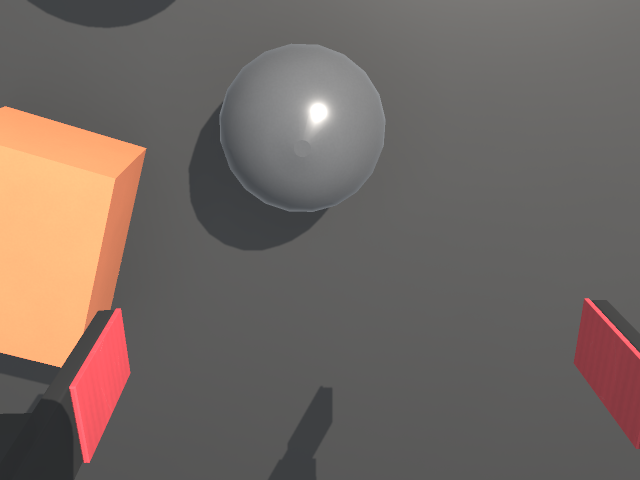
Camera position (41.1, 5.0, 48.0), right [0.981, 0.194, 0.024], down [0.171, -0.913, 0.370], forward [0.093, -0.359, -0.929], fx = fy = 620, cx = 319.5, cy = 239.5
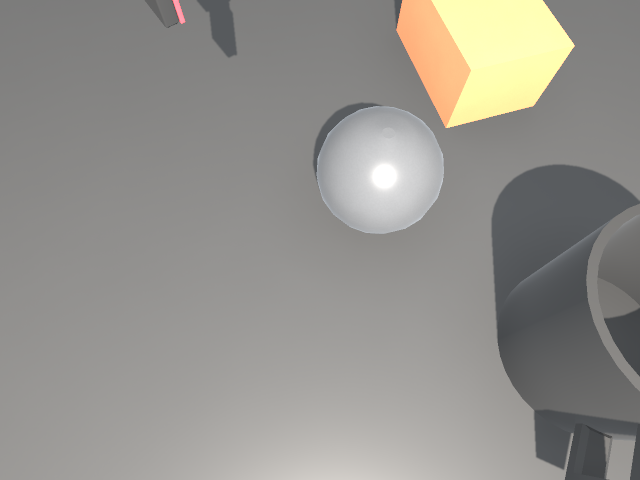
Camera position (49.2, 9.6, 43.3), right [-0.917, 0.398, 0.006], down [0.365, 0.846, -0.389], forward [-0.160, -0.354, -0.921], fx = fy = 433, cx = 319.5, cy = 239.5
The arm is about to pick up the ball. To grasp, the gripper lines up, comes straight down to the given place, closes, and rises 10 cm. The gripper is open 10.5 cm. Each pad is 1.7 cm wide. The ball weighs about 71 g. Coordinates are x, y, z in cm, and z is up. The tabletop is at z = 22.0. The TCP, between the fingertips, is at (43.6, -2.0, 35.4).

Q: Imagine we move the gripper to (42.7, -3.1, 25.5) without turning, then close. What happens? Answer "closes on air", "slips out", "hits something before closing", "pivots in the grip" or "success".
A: slips out
